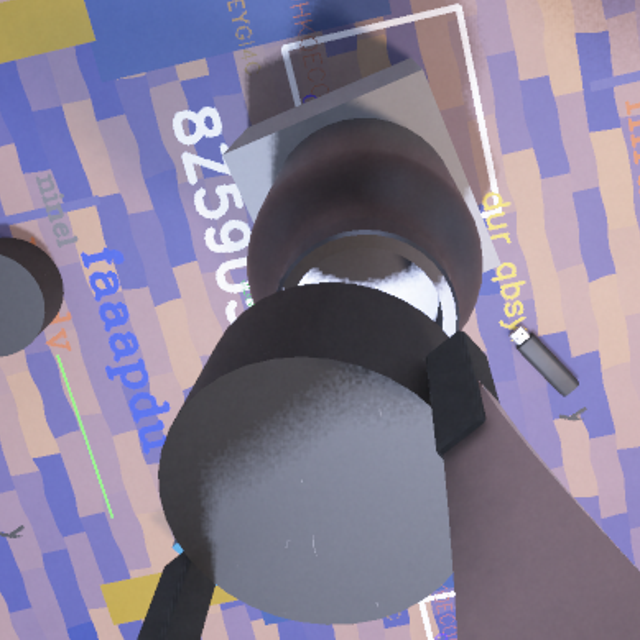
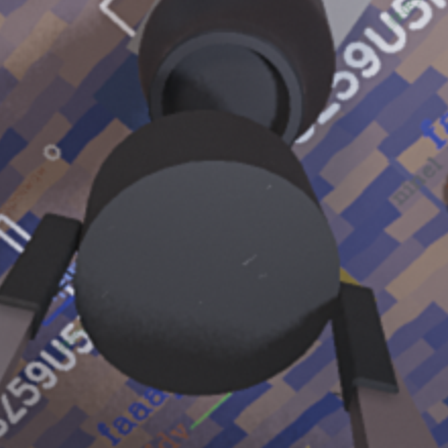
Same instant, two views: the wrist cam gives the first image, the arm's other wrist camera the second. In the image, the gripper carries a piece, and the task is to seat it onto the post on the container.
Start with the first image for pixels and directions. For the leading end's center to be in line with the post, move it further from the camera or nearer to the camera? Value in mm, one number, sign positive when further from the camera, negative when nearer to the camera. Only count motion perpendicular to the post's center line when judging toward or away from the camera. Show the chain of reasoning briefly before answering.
The first image: leading end at (339,406), post at (365,322)
The second image: leading end at (201,216), post at (225,106)
Let g be the gap along the axis, d the offset away from the first image's camera, and s the offset to the right in the first image
s ≈ -5.4 mm
In the first image it looks 15.6 mm out along the axis: 0.33 g + 0.94 d + 0.03 s = 15.6
In the second image it looks 25.3 mm out along the axis: 0.31 g - 0.7 d - 0.65 s = 25.3
Solving: g = 60.3 mm, d = -4.4 mm
Answer: 4.4
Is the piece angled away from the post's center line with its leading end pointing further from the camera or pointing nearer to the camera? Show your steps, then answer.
If it were straight, the piece would be seen about 25° from end-on
It's seen about 32° from end-on
Its rear end leans 32 - 25 = 7° further from the camera, so its leading end points nearer to the camera
Answer: Nearer
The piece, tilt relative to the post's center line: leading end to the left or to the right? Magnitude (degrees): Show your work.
Leading end at (339,406)
20 mm back along its center line: (322,469)
If it were straight, that would be at (336,457)
The difference has a component of 13.5 px to the left
At about 6.02 px/mm, that's 13.5 / 6.02 = 2.2 mm
Its rear end leans asin(2.2 / 20) = 6° that way, so its leading end points to the right
Answer: Right, 6°
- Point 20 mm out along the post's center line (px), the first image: (366,351)
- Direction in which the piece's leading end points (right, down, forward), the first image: [0.11, -0.37, 0.92]
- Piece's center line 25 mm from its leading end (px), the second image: (208,275)
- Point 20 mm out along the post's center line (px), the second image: (220,128)
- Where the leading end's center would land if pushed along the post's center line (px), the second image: (223,128)
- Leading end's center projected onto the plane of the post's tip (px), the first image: (344,304)
